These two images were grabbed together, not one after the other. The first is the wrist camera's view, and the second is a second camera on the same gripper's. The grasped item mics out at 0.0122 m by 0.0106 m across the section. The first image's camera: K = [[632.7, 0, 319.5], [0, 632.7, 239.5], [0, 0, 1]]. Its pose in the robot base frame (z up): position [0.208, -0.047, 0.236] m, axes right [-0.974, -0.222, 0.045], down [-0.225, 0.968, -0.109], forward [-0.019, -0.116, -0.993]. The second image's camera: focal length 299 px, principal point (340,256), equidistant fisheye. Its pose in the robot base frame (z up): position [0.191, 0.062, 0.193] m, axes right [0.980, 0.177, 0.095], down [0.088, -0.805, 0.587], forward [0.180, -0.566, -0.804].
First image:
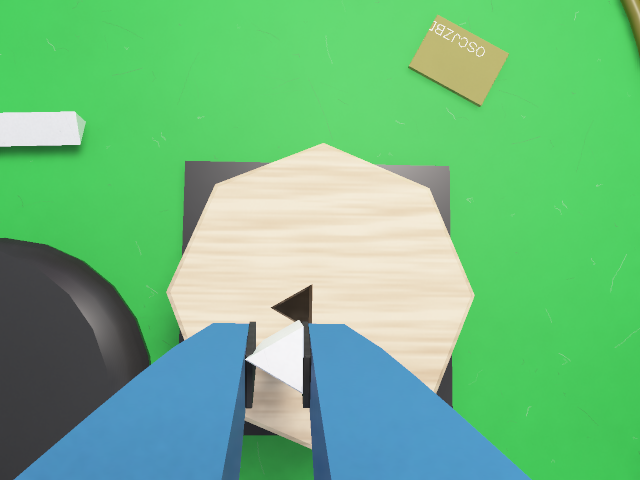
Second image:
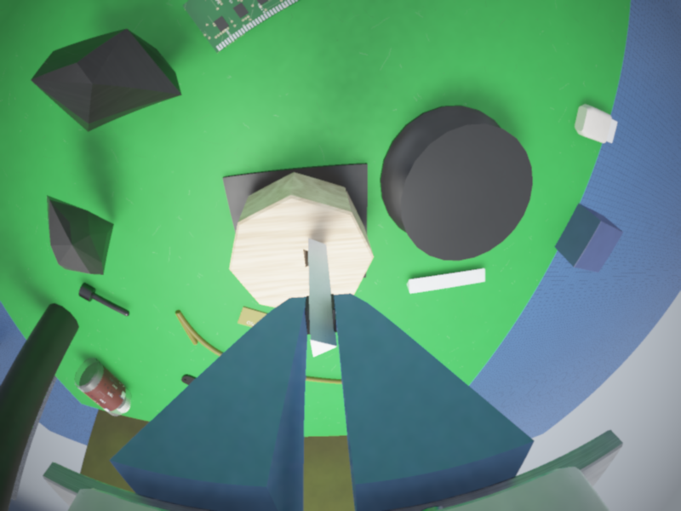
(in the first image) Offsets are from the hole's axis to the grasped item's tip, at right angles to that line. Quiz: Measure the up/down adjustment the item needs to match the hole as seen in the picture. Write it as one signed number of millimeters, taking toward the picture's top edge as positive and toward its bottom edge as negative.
+9.6 mm
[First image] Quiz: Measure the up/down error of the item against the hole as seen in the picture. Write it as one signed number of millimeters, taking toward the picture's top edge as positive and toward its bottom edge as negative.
-9.6 mm
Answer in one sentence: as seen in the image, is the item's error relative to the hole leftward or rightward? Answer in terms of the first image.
Its error is leftward.
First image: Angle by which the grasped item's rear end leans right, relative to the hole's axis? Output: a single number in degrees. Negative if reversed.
0
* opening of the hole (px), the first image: (298,307)
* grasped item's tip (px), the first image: (286,340)
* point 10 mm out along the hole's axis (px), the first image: (298,307)
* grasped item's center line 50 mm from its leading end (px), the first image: (285,350)
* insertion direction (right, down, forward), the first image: [-0.04, 0.11, 0.99]
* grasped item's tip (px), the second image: (314,245)
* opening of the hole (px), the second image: (310,257)
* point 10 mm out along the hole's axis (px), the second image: (311,267)
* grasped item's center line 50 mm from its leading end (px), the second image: (317,304)
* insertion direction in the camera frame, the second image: [-0.10, -0.59, 0.80]
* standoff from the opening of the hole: 1.0 mm
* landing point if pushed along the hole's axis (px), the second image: (314,244)
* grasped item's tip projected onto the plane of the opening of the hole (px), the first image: (286,339)
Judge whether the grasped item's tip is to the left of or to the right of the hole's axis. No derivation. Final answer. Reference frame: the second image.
right
